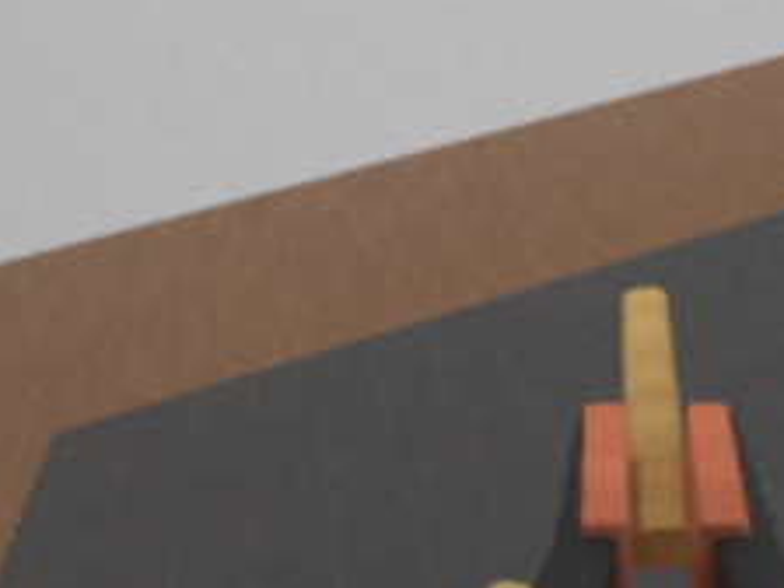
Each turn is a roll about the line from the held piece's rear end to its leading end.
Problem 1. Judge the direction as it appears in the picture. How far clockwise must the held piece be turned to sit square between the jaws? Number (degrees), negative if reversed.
7
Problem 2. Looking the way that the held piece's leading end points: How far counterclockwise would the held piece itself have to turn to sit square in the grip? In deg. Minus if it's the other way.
-7
